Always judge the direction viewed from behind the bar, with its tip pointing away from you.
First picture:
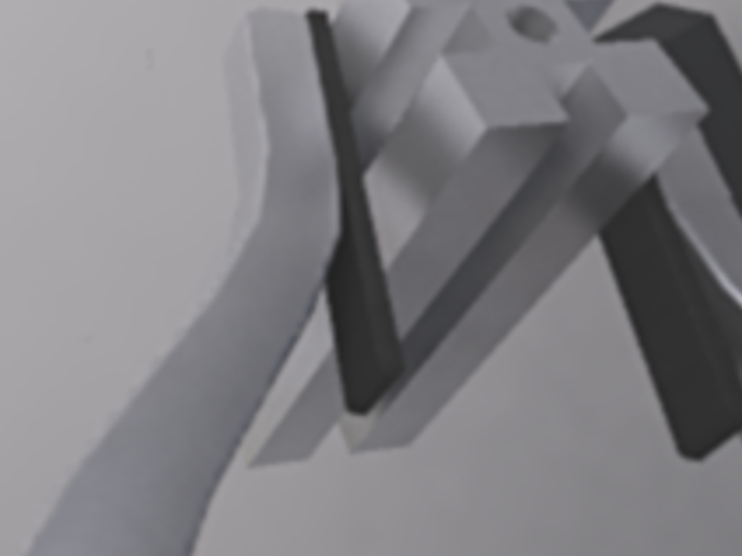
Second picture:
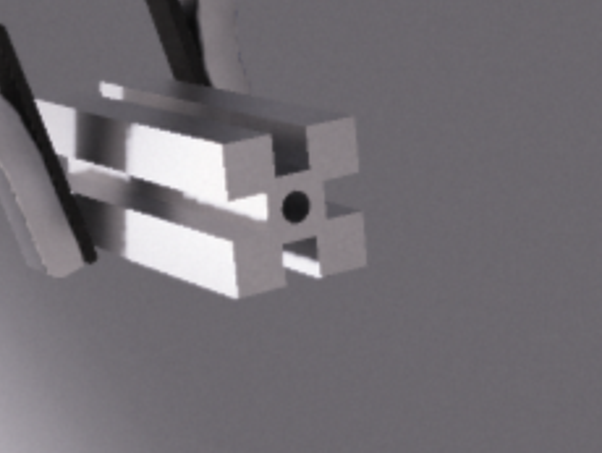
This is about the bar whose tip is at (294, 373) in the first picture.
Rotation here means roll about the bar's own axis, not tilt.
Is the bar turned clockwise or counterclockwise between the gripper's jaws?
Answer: counterclockwise
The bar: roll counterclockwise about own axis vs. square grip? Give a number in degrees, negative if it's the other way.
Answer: 15.1
